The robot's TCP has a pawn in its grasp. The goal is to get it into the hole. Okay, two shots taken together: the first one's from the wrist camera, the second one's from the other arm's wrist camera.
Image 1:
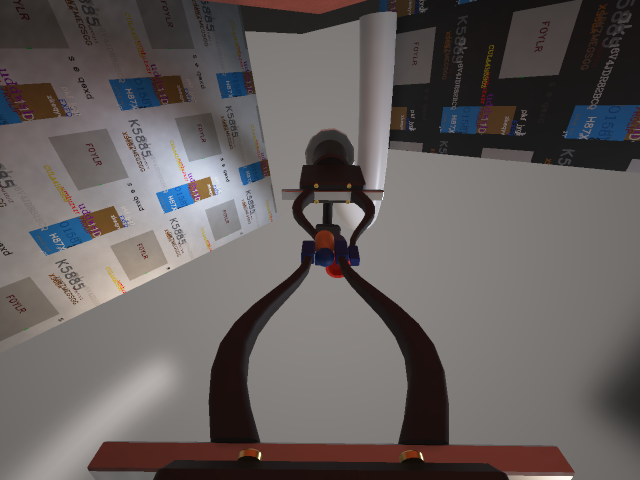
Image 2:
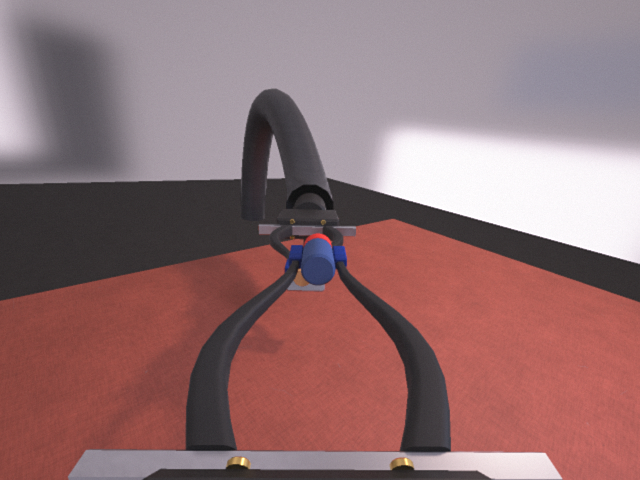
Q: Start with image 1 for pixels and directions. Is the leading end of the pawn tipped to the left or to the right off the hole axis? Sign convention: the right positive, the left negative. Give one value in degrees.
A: 0
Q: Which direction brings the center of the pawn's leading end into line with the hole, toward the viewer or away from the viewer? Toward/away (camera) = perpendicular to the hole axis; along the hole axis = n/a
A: away
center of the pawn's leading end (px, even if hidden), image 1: (324, 238)
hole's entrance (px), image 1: (338, 267)
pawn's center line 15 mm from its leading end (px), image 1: (324, 249)
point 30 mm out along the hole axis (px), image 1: (340, 294)
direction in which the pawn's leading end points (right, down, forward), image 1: [0.01, -0.47, 0.88]
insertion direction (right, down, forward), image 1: [0.01, -0.47, 0.88]
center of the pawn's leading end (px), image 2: (302, 278)
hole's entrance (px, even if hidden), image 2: (317, 246)
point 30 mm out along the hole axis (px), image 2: (317, 233)
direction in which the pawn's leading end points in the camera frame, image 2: [0.01, 0.32, -0.95]
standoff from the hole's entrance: 2.4 mm
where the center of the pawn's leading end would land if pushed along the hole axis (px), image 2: (302, 280)
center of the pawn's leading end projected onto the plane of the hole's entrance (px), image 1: (324, 237)
